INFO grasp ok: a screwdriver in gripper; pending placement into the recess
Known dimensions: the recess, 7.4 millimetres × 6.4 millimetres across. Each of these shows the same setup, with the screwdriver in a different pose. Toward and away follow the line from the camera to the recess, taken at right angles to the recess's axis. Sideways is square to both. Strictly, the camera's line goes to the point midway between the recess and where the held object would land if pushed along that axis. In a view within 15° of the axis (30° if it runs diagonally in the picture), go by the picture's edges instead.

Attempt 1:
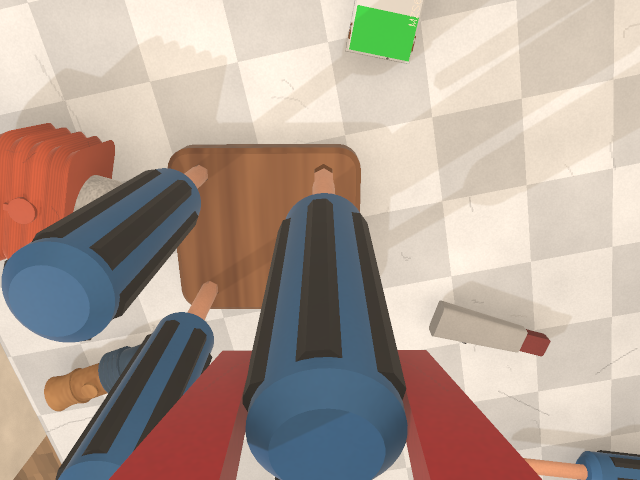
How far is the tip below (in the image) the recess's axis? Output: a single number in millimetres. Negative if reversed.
-3.1
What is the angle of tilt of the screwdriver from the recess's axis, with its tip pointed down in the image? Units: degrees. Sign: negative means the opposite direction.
-4
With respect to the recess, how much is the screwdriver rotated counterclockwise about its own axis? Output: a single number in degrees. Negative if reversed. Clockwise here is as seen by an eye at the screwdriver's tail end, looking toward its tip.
-2
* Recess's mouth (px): [323, 173]
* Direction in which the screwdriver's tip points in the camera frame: [0.00, -0.42, 0.91]

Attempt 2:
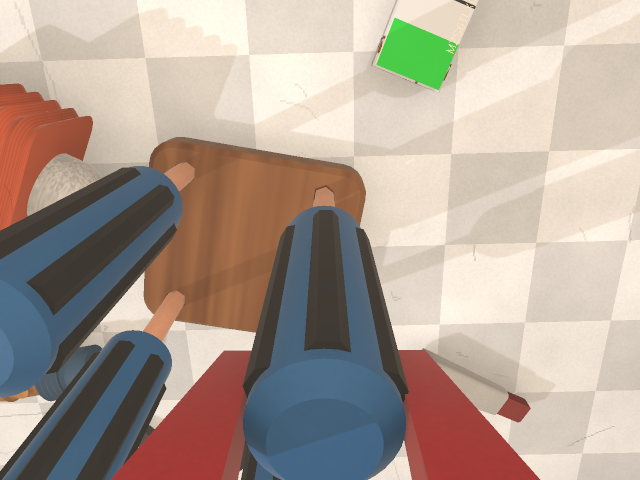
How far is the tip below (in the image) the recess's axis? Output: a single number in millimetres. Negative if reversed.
0.1
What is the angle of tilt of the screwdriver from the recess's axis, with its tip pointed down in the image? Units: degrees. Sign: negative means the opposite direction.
0
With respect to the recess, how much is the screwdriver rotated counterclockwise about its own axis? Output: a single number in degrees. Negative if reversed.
0
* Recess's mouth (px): [324, 195]
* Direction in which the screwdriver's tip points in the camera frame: [0.00, -0.36, 0.93]

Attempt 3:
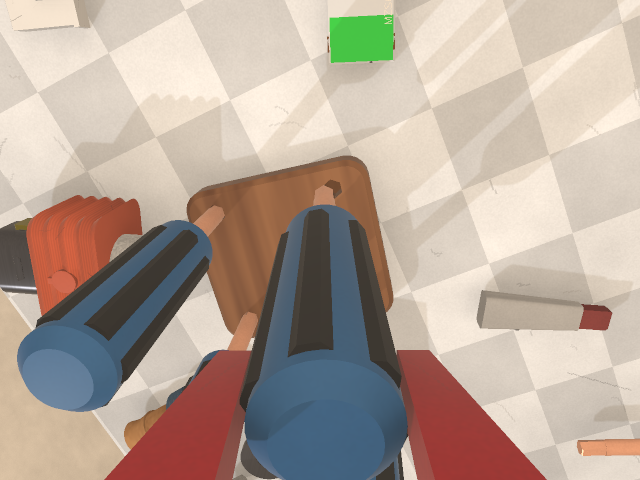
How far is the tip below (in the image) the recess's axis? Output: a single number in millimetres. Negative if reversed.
-3.0
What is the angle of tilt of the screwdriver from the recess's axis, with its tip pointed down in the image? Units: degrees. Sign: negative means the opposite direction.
0
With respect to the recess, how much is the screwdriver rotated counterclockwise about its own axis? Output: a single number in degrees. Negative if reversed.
-10
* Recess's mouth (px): [332, 189]
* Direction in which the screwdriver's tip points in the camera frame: [0.00, -0.36, 0.93]

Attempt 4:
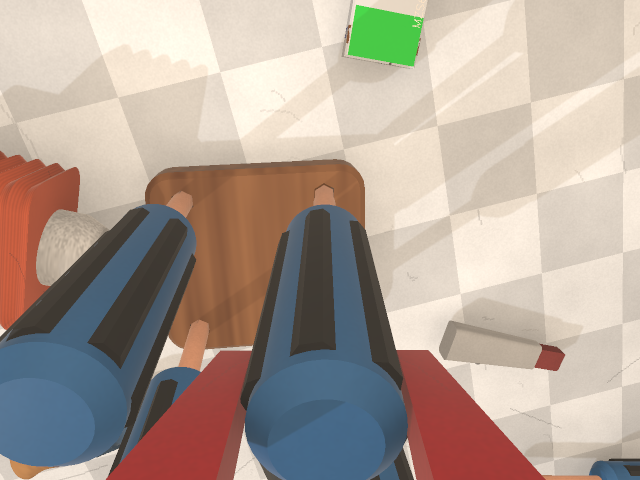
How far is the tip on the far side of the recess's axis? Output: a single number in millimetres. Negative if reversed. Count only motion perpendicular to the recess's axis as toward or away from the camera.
0.0
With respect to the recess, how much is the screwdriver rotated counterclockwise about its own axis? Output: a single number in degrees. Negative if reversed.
0
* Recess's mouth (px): [324, 194]
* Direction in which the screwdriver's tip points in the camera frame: [0.00, -0.36, 0.93]

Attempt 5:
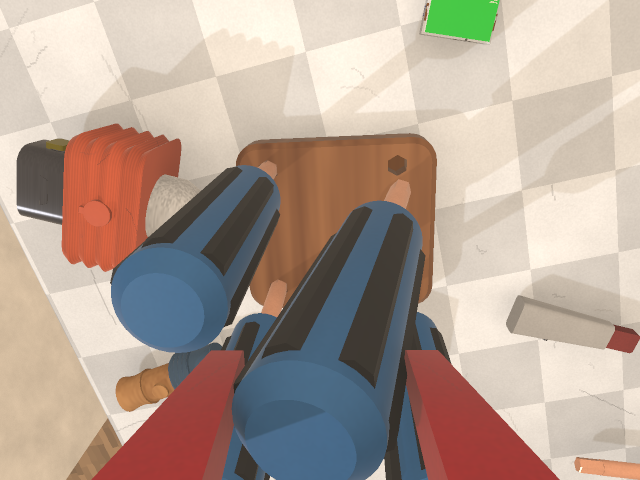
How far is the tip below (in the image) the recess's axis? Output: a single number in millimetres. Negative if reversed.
4.0
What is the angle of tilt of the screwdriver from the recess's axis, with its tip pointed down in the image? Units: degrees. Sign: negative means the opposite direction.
-1
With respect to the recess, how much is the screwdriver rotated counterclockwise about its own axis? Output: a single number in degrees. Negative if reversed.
13
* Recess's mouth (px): [397, 165]
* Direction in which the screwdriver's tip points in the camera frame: [0.25, -0.38, 0.89]

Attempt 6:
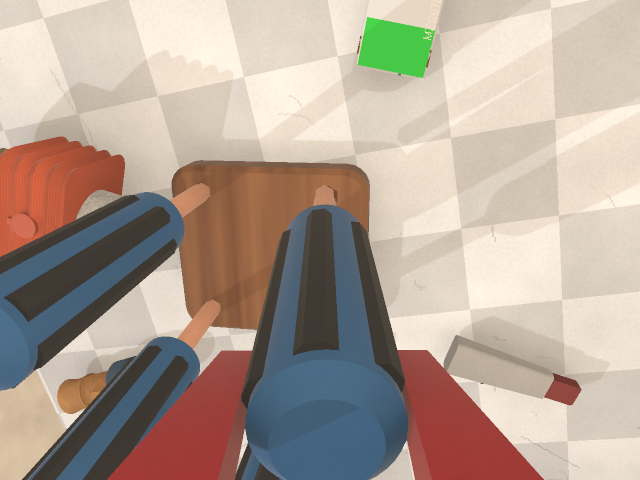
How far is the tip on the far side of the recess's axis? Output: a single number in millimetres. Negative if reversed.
-2.3
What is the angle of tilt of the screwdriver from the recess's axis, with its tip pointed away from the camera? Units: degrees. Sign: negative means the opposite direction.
4
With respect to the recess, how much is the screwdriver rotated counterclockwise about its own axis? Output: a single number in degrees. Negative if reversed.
0
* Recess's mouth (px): [328, 196]
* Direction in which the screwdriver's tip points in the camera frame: [0.00, -0.36, 0.93]

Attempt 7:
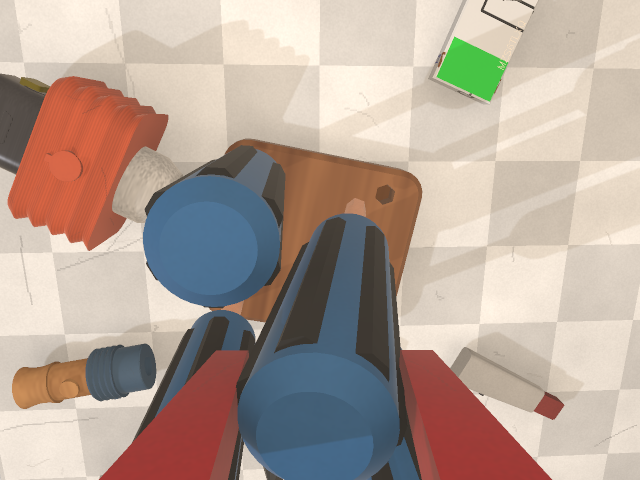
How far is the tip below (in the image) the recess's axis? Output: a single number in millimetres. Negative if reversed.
2.2
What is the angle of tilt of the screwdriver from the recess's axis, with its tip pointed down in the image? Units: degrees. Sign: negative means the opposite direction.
-3
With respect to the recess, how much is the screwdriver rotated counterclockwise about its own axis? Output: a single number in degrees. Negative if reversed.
21
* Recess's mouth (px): [385, 194]
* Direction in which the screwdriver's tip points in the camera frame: [0.11, -0.32, 0.94]

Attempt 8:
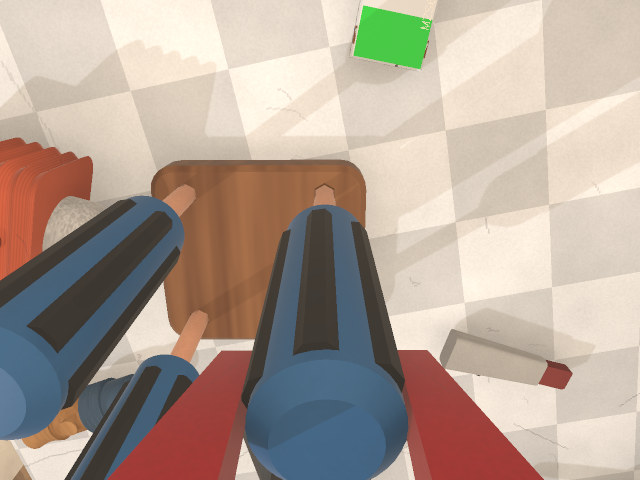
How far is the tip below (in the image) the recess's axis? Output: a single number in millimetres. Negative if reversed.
0.0
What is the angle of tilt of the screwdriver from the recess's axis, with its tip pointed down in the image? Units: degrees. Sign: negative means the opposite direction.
0
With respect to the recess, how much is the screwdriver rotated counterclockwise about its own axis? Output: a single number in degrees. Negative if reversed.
0
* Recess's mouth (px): [324, 194]
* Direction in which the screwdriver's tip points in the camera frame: [0.00, -0.36, 0.93]
